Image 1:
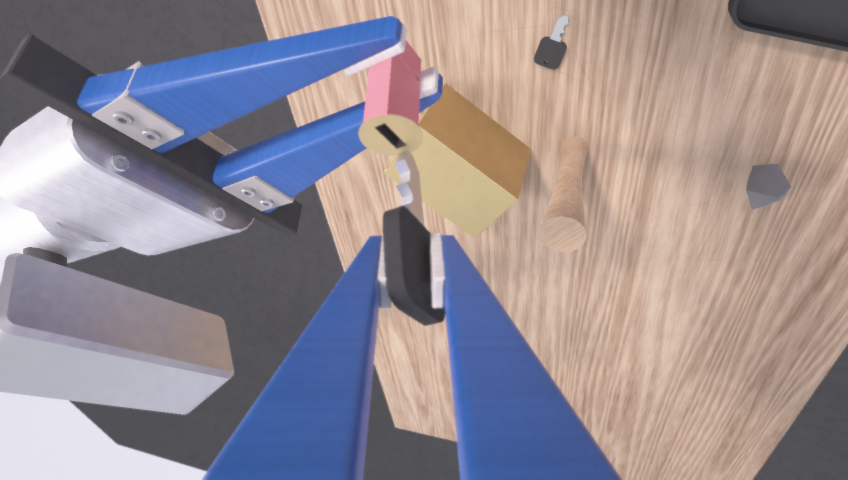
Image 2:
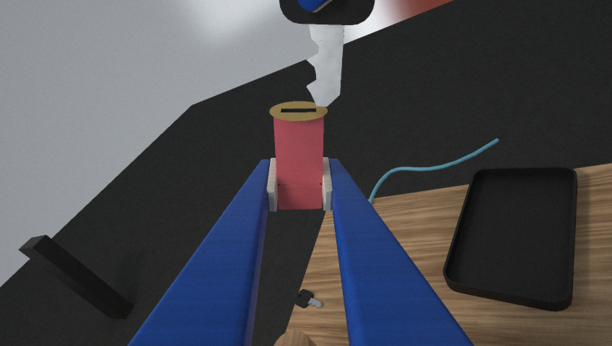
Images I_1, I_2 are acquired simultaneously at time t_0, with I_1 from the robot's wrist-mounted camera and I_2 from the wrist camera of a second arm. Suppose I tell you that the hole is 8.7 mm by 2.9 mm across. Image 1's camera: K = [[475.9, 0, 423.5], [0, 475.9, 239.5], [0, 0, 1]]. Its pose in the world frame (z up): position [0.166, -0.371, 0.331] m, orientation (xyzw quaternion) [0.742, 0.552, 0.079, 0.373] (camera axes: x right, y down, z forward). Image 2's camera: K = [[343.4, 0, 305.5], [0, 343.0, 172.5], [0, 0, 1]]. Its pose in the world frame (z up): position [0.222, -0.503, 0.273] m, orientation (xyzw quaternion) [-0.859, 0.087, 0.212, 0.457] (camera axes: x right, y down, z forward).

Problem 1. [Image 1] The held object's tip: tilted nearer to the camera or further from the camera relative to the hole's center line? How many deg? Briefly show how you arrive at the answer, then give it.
Tip at (405, 154)
30 mm back along its center line: (415, 273)
If it were straight, that would be at (399, 276)
The difference has a component of 2.3 px nearer to the camera
At about 1.9 px/mm, that's 2.3 / 1.9 = 1.2 mm
Its rear end leans asin(1.2 / 30) = 2° that way, so its tip points further from the camera
Answer: further, 2 degrees
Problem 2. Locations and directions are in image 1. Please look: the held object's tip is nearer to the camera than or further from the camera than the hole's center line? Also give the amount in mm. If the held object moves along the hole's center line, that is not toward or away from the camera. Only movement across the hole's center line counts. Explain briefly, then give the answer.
Image 1: tip at (405, 154), hole at (391, 136)
Image 2: tip at (322, 105), hole at (298, 110)
Let g be the gap along the axis, d the offset away from image 1's camera, and s the offset to the right in image 1
s ≈ 3.6 mm
In image 1 it looks 3.7 mm out along the axis: 0.78 g + 0.62 d - 0.01 s = 3.7
In image 2 it looks 1.2 mm out along the axis: 0.94 g - 0.2 d + 0.27 s = 1.2
Solving: g = 1.2 mm, d = 4.5 mm
Answer: further, 4.5 mm
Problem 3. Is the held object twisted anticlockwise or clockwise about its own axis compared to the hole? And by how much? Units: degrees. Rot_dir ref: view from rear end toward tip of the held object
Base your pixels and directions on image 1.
clockwise, 8 degrees
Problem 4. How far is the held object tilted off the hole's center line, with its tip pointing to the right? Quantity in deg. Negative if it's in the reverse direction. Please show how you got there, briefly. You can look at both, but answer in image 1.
Tip at (405, 154)
30 mm back along its center line: (415, 273)
If it were straight, that would be at (399, 276)
The difference has a component of 16.6 px to the right
At about 5.0 px/mm, that's 16.6 / 5.0 = 3.3 mm
Its rear end leans asin(3.3 / 30) = 6° that way, so its tip points to the left
Answer: -6
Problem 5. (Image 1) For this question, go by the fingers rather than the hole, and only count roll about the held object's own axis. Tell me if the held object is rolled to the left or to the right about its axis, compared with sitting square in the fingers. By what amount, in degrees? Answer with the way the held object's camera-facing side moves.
left, 24 degrees
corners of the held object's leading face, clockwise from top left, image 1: (398, 153), (408, 149), (413, 155), (403, 159)
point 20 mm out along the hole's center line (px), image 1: (385, 215)
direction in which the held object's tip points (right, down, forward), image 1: [-0.09, -0.88, 0.47]
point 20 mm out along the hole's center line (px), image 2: (297, 22)
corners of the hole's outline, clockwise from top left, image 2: (281, 108), (316, 108), (316, 112), (280, 112)
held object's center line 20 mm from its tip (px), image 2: (326, 15)
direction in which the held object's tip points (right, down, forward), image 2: [-0.03, 0.92, 0.40]
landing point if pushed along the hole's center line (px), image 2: (322, 110)
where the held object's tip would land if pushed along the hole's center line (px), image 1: (406, 150)
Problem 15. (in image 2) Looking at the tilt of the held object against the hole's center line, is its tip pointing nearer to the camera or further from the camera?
nearer
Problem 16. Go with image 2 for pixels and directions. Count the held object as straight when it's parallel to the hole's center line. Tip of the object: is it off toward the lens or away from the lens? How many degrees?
Toward the lens, 7°
